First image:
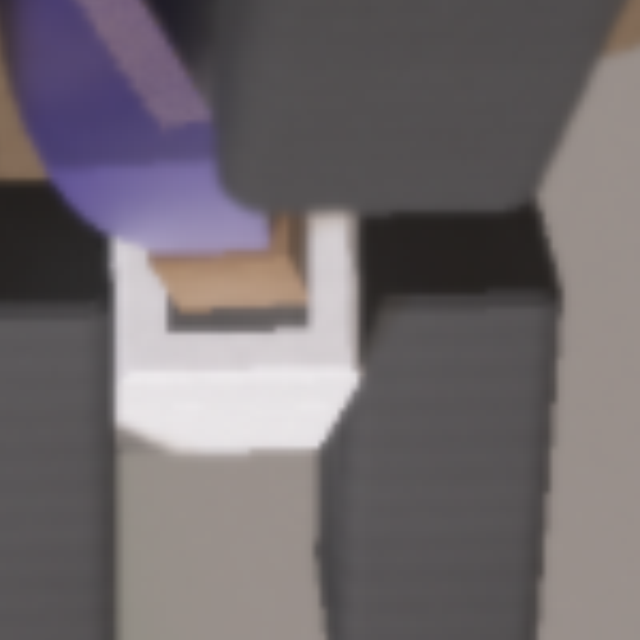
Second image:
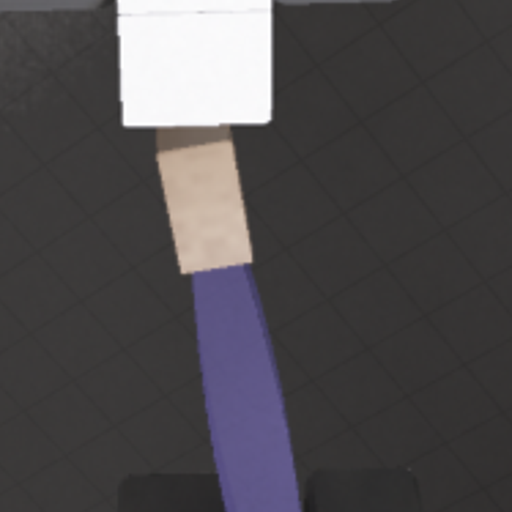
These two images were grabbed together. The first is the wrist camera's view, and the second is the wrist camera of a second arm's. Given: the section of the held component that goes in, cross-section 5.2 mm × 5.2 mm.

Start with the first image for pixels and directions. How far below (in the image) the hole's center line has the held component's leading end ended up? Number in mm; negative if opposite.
-0.2

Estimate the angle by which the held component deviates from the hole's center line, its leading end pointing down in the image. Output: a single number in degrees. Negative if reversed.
0.7

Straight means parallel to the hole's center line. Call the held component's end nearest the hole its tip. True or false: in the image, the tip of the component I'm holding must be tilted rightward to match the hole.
False

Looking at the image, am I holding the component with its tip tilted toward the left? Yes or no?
No

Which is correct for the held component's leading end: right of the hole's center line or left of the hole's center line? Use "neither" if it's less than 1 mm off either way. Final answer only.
neither
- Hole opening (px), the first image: (237,260)
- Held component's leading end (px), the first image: (244,243)
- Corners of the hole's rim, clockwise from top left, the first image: (162,191), (306,187), (311,330), (166,333)
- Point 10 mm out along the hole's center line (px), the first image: (249,213)
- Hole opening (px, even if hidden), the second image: (194,96)
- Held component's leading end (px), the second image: (192,129)
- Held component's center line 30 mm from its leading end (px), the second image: (255,453)
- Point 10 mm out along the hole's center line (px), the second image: (196,220)
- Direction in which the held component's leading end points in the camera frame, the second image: [-0.16, -0.87, -0.47]
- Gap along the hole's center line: 2.7 mm
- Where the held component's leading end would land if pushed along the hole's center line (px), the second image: (191,94)
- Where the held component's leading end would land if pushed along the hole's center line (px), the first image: (241,255)
